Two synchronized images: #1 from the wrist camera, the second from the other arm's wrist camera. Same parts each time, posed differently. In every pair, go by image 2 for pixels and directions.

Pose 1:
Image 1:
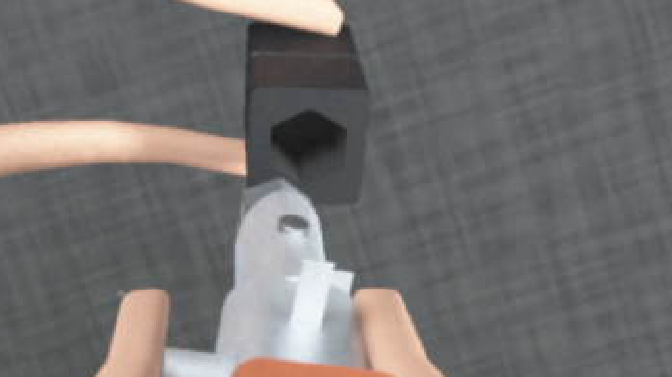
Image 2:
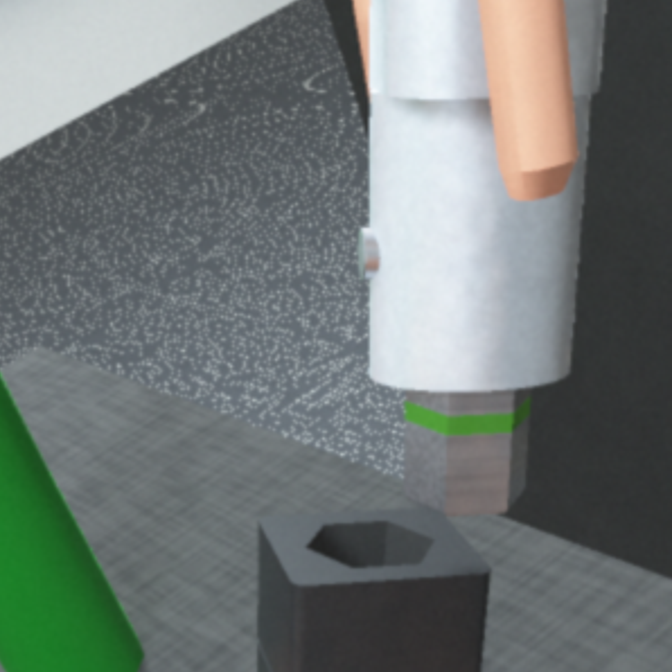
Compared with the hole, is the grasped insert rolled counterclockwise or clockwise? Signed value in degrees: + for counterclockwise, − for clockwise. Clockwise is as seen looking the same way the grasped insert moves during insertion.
-7

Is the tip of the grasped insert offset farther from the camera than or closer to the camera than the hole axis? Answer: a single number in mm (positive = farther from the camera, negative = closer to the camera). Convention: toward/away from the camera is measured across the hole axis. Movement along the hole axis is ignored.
-2.0
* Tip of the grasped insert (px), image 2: x=464, y=496
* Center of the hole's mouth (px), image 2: x=370, y=543
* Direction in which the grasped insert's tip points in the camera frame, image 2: [0.01, 0.89, 0.46]

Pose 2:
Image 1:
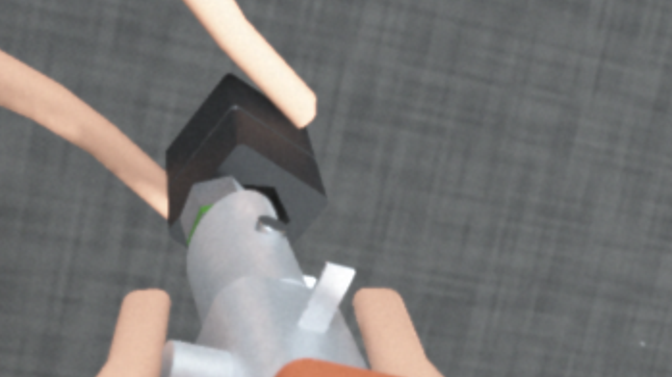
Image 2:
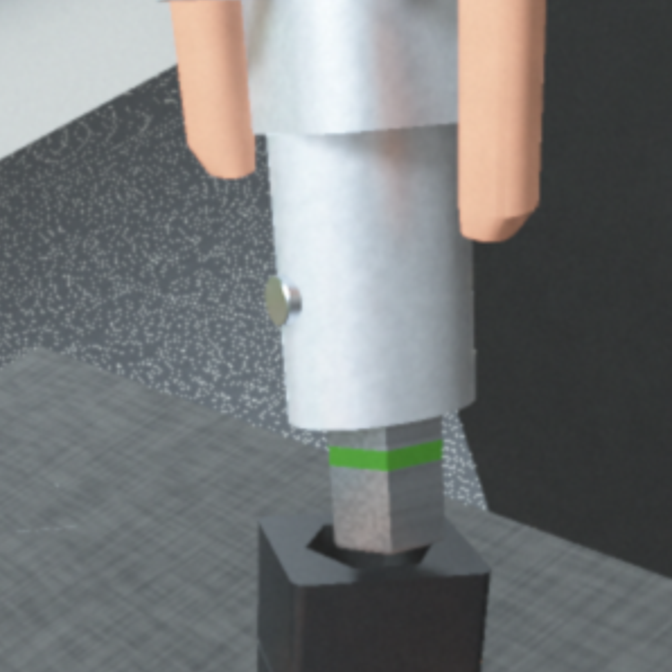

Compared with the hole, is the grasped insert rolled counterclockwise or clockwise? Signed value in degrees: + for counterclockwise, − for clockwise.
16

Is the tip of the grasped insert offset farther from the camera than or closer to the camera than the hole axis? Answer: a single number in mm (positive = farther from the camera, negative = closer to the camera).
-5.1
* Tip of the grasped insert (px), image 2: x=389, y=534
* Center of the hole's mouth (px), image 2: x=370, y=543
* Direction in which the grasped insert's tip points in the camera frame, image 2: [0.06, 0.91, 0.40]

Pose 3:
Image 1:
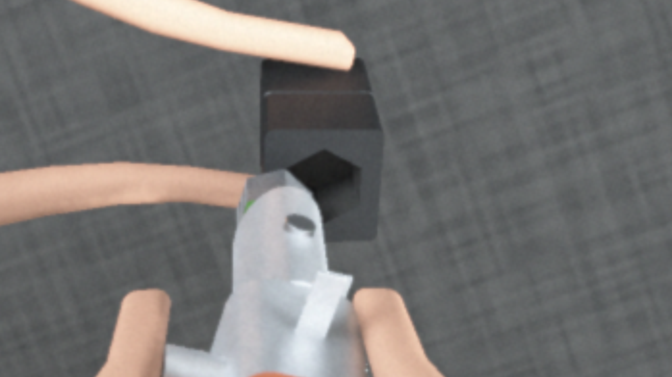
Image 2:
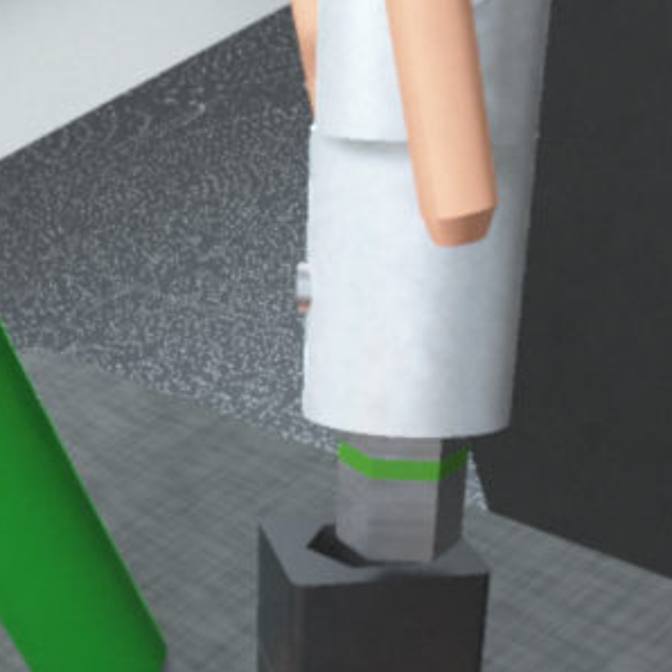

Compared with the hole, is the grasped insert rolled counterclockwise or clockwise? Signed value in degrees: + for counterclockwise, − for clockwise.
-15

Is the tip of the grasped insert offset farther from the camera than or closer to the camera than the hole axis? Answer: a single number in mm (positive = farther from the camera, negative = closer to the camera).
-6.0
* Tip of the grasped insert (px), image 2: x=398, y=541
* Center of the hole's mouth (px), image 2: x=370, y=543
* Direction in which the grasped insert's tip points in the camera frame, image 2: [-0.03, 0.89, 0.45]

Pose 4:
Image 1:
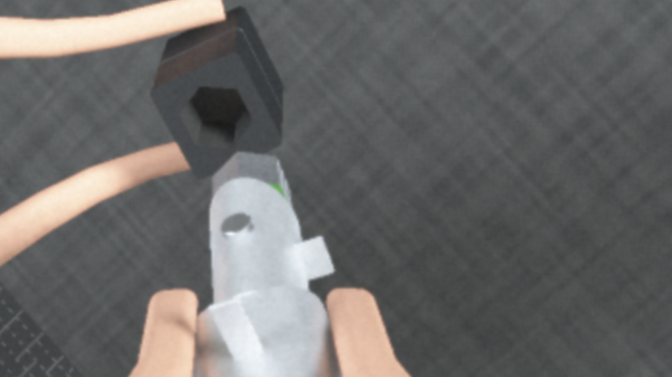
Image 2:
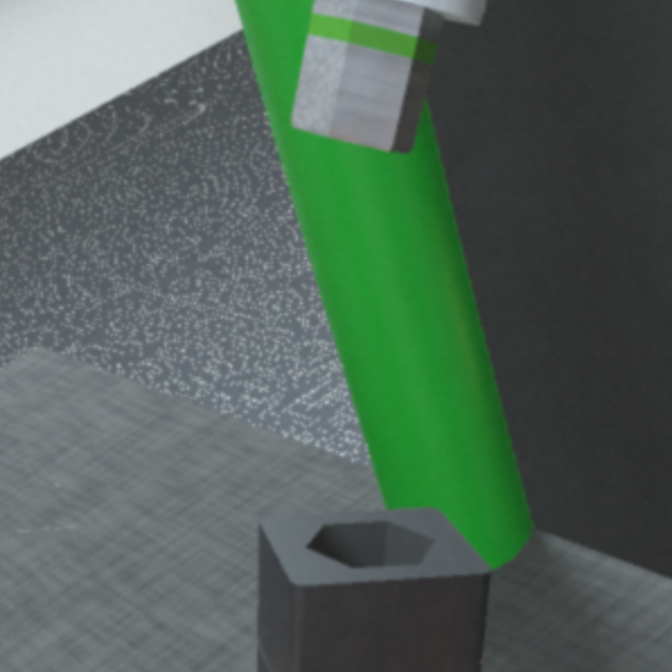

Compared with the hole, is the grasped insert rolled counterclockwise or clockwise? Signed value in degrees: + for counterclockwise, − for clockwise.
-6

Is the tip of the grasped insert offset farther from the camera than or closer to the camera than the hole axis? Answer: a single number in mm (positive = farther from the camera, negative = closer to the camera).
6.8
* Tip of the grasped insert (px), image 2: x=351, y=140
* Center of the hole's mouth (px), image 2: x=370, y=543
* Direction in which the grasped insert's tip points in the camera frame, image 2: [-0.22, 0.90, 0.39]
